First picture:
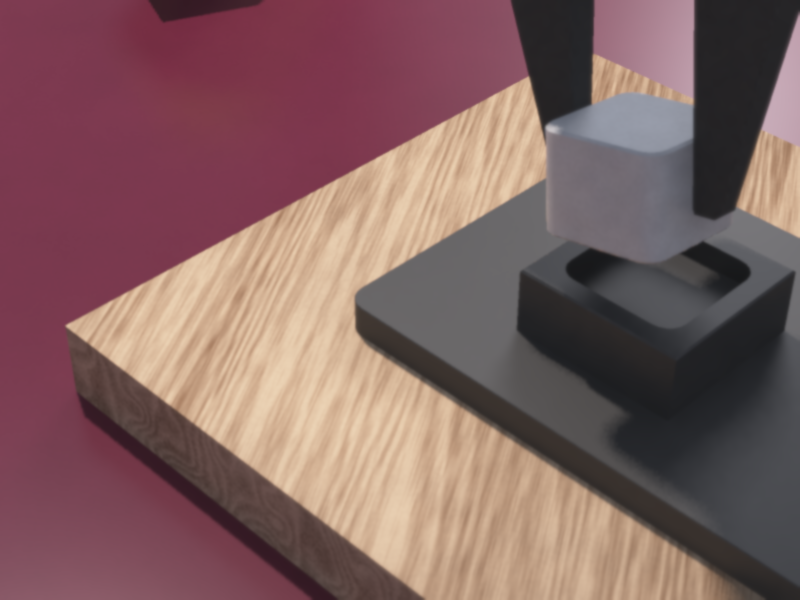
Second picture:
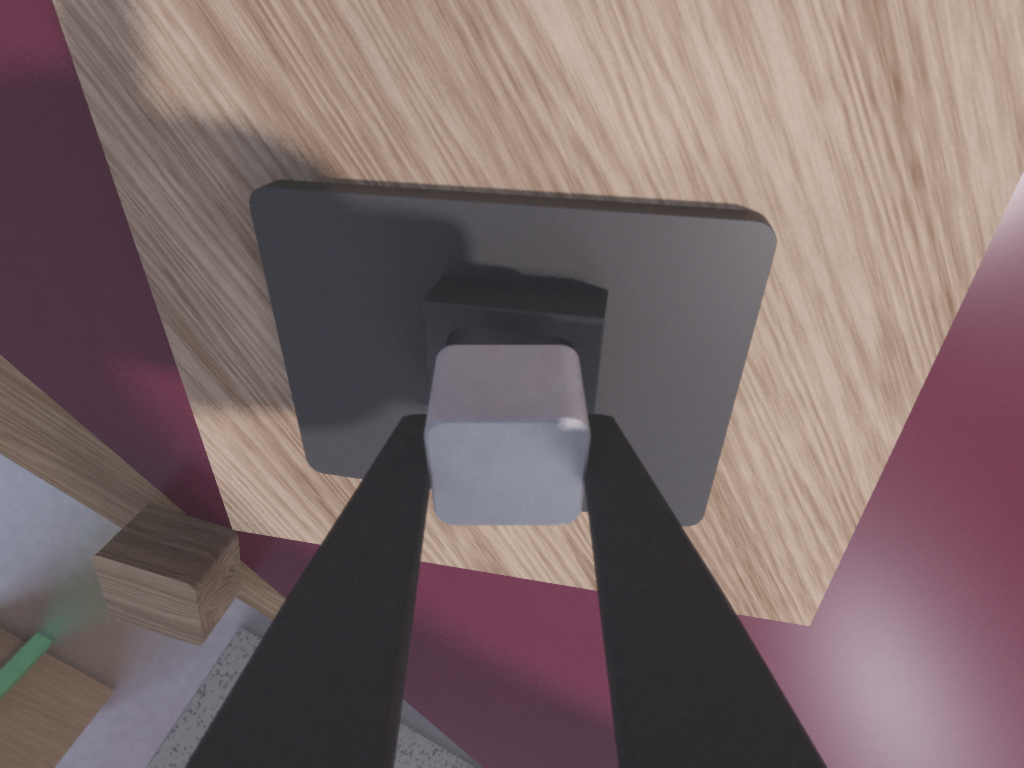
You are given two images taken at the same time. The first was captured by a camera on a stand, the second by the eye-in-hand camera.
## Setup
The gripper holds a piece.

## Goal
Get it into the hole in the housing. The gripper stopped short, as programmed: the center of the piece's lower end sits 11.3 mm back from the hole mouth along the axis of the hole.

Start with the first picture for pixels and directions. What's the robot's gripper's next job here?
Tilt the piece's rear end 5 degrees right and 12 degrees toward the camera, pivoting on its leading end. Move the piece 4.3 mm right and 3.1 mm away from the camera. Then guide it straight in.
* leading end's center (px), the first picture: [639, 227]
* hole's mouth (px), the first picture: [658, 270]
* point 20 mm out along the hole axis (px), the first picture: [669, 181]
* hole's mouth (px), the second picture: [509, 388]
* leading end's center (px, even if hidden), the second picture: [507, 398]
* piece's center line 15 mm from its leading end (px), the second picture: [507, 454]
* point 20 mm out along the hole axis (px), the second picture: [488, 444]
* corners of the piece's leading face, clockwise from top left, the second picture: [438, 345], [577, 345], [568, 444], [447, 444]
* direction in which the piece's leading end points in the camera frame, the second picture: [0.00, -0.64, 0.77]
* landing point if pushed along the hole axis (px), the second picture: [518, 369]
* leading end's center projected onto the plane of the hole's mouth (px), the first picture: [633, 277]
